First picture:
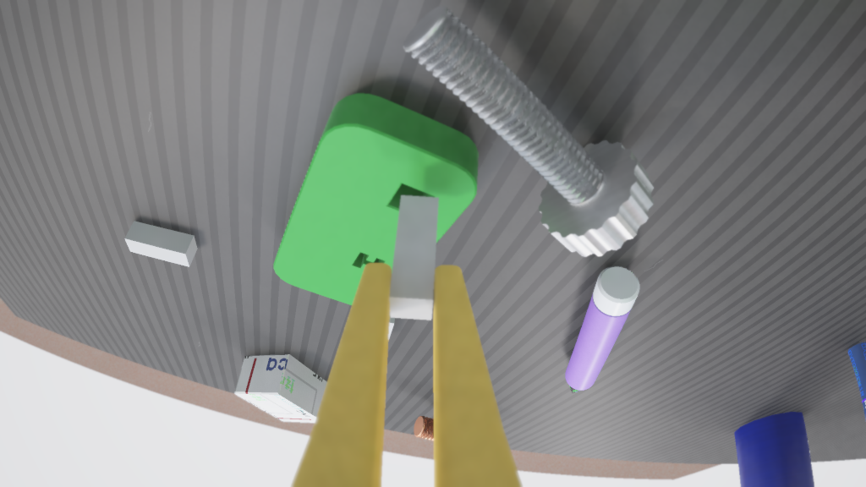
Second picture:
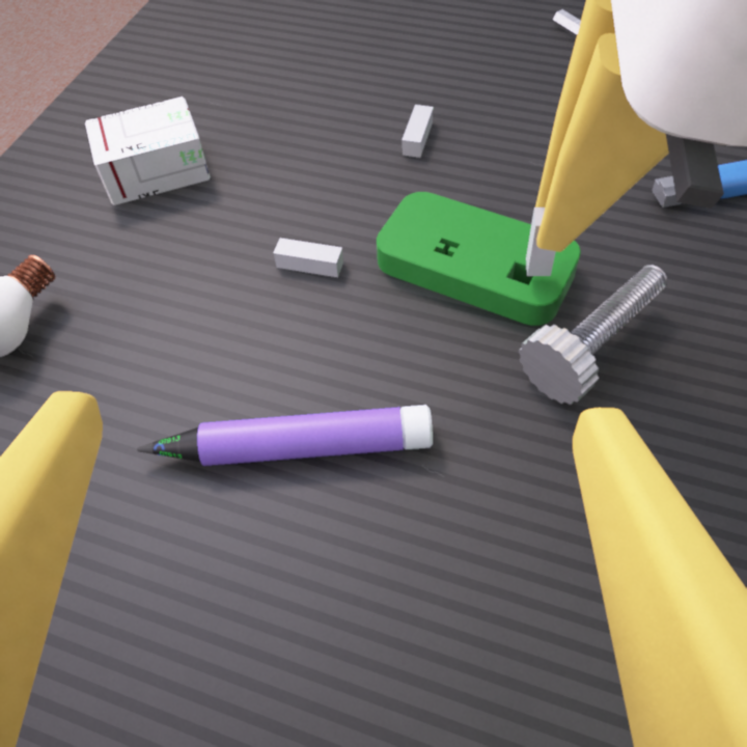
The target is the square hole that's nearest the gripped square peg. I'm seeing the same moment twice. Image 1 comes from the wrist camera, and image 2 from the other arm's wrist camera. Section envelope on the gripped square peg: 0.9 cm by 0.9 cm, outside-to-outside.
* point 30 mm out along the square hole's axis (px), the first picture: [394, 299]
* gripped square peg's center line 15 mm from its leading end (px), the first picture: [415, 258]
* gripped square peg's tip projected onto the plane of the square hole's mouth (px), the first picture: [422, 188]
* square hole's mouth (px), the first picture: [411, 201]
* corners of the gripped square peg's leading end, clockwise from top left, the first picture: [401, 195], [438, 197], [437, 221], [401, 219]
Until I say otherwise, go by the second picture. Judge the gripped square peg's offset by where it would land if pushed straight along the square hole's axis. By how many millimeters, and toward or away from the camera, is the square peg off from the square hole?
1.9 mm toward the camera.
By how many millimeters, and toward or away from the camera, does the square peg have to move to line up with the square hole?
1.9 mm away from the camera.
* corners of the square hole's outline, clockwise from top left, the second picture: [515, 261], [537, 268], [529, 284], [506, 277]
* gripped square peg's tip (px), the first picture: [419, 208]
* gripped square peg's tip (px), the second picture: [538, 267]
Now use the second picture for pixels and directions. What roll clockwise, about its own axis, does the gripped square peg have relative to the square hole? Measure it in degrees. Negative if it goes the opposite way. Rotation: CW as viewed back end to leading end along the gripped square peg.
-24
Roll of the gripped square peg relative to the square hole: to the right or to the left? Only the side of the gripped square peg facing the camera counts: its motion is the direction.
right
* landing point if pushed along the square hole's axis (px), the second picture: [535, 278]
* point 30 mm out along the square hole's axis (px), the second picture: [532, 217]
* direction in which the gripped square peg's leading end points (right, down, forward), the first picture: [0.05, -0.81, 0.59]
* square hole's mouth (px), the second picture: [522, 272]
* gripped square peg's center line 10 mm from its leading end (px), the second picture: [541, 249]
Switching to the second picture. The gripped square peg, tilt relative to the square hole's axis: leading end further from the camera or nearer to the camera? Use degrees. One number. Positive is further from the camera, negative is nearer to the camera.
+3
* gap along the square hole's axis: 6.8 mm
